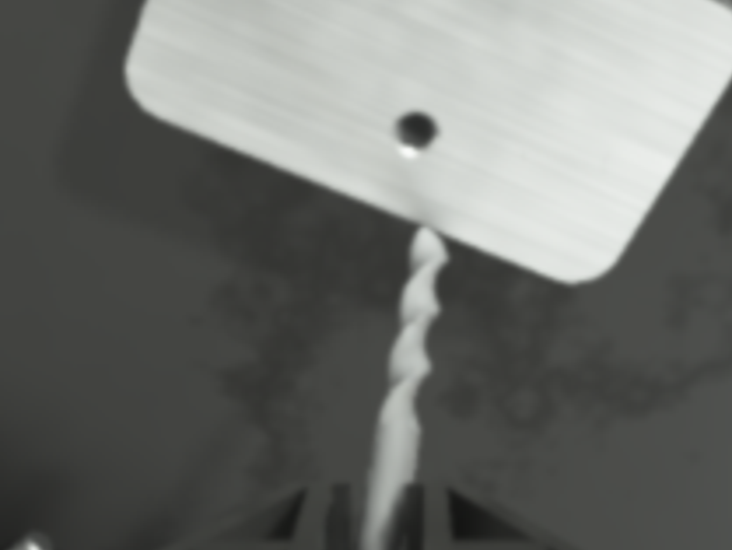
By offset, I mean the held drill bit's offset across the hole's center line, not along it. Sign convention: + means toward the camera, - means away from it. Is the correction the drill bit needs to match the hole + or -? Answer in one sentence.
The correction is +.
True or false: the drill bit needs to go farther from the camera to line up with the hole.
False
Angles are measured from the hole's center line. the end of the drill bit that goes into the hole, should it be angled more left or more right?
left
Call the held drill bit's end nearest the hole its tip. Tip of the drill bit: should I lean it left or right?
Left.
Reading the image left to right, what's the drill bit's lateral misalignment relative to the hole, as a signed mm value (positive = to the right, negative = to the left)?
+1.7 mm
